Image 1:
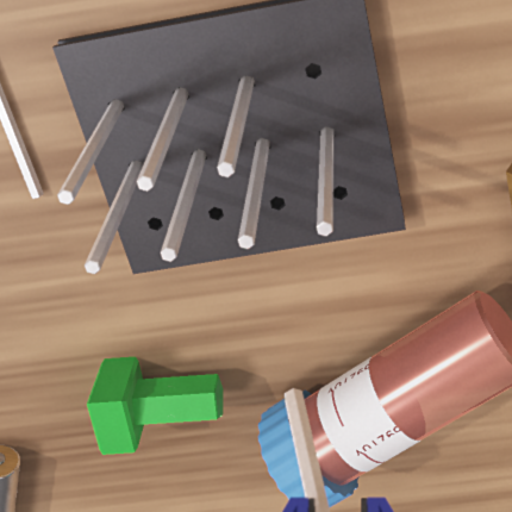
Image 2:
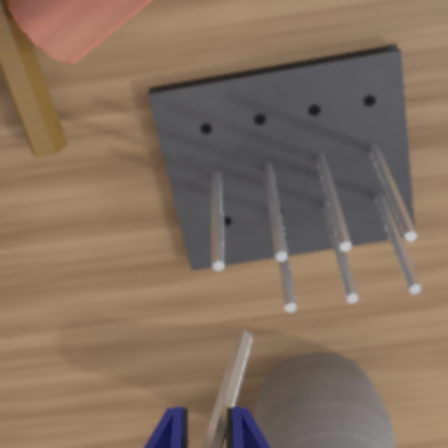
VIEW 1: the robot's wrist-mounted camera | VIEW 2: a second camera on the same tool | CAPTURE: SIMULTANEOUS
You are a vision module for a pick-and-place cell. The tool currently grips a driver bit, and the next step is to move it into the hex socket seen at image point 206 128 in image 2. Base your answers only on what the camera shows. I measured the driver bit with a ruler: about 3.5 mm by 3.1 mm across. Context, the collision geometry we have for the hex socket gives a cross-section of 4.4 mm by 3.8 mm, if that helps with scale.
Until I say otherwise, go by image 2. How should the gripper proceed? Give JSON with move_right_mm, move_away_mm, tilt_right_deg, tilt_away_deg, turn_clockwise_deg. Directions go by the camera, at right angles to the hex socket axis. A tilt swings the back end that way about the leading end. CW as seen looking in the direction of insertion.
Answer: {"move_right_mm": -8.3, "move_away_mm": -6.9, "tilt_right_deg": 12, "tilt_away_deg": 8, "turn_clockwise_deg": -11}
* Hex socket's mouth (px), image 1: (340, 192)
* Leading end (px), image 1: (293, 394)
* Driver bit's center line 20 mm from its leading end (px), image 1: (314, 489)
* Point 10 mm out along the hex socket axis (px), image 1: (340, 211)
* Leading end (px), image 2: (244, 337)
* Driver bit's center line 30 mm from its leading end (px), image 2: (216, 434)
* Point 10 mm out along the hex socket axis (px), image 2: (206, 143)
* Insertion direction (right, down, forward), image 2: [0.00, -0.45, 0.89]
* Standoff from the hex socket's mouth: 86.1 mm
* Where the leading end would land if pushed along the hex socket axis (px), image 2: (232, 147)
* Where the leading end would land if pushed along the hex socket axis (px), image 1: (307, 170)
